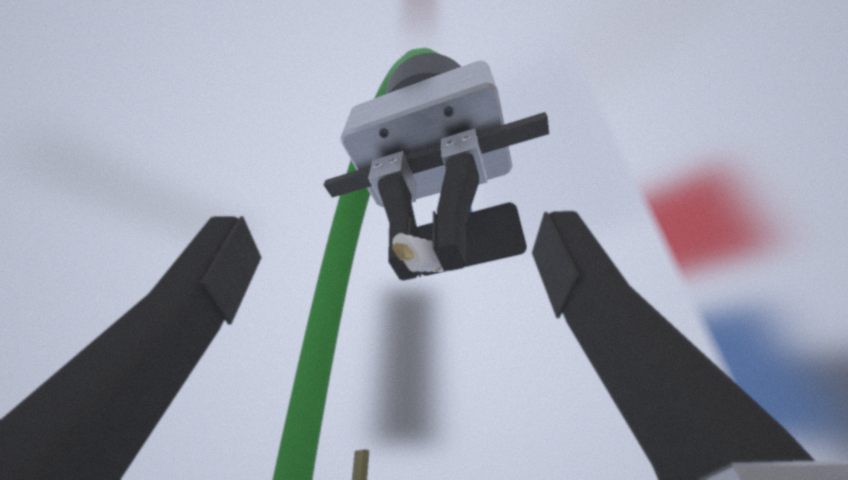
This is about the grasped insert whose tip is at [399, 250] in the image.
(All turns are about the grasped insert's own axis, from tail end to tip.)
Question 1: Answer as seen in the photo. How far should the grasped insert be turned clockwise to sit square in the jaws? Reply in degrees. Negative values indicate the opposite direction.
+25
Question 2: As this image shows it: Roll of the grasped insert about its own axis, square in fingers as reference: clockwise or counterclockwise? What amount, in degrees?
25 deg counterclockwise
